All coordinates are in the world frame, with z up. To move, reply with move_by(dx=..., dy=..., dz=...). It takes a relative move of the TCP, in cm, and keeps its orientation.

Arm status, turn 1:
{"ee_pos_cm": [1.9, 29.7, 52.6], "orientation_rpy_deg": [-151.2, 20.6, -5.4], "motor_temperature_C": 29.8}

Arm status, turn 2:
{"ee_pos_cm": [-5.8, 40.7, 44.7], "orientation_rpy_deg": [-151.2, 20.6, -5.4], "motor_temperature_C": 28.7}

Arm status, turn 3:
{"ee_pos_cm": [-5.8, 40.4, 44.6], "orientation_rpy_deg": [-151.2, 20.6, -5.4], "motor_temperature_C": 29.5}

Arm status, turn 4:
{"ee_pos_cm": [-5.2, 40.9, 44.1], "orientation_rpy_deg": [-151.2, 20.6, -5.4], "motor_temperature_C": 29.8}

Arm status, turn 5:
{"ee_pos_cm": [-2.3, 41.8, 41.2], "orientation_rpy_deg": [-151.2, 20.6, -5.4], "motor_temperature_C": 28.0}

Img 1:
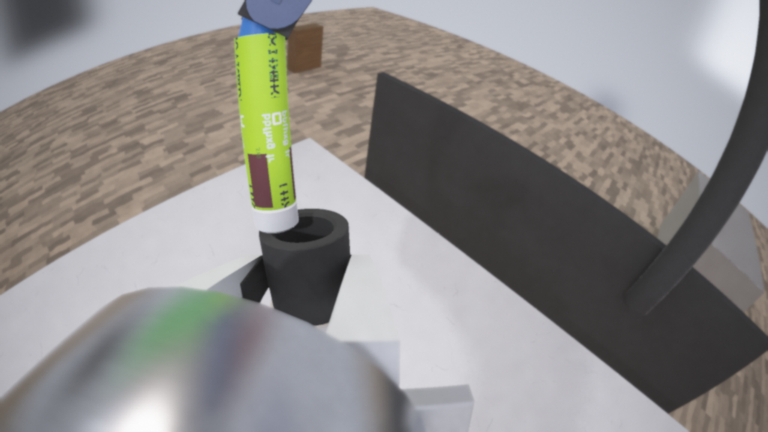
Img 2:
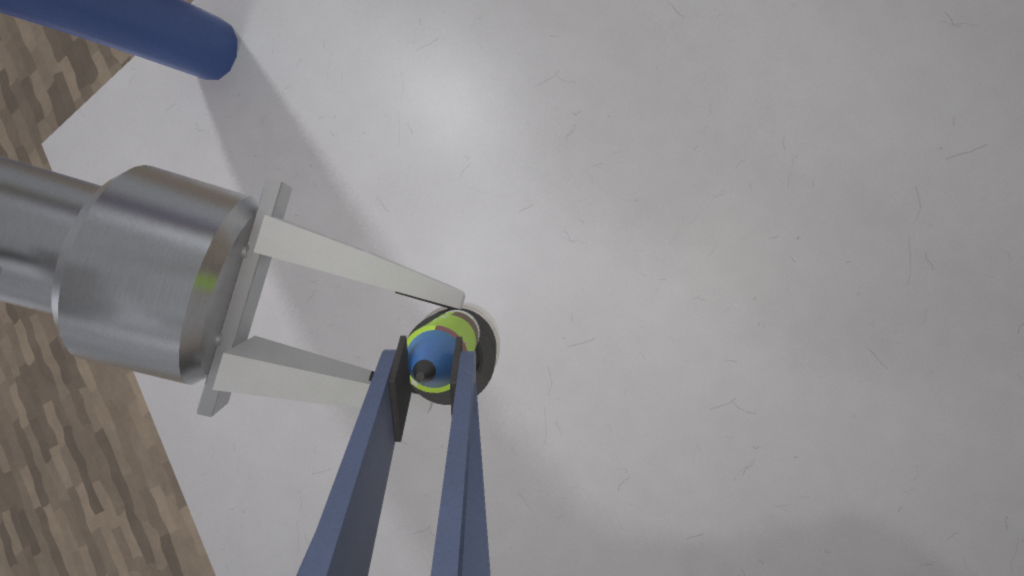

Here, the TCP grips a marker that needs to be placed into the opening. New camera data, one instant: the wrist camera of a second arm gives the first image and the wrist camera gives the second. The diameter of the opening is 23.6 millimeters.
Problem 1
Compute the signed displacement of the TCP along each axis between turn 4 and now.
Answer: [2.9, 0.9, -2.9]
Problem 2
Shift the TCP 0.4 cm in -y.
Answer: move_by(dx=0.0, dy=-0.4, dz=0.0)
